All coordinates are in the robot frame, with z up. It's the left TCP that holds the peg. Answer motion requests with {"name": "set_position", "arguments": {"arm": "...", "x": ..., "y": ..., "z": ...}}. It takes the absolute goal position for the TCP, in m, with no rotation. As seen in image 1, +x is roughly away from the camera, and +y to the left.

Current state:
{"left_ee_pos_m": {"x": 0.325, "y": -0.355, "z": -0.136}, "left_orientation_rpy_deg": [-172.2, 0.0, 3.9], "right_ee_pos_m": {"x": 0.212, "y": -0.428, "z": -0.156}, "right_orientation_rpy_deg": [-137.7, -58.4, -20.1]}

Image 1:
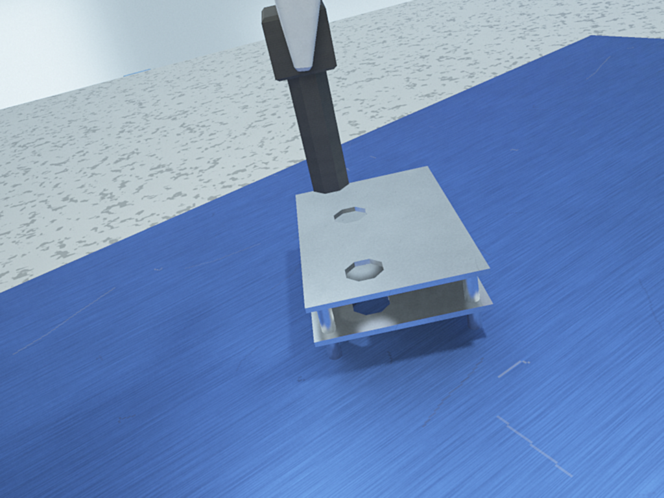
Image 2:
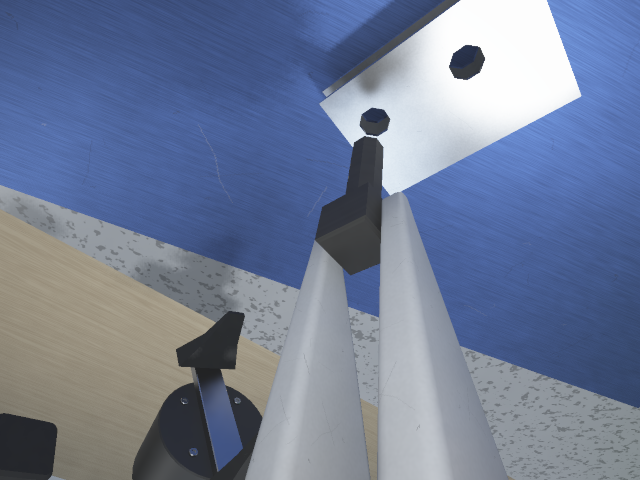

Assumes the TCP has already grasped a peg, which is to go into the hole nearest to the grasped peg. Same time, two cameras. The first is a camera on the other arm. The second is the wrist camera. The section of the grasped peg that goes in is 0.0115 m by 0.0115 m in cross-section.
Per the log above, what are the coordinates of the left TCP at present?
{"x": 0.325, "y": -0.355, "z": -0.136}
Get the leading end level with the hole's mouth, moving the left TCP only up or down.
{"name": "set_position", "arguments": {"arm": "left", "x": 0.325, "y": -0.355, "z": -0.170}}
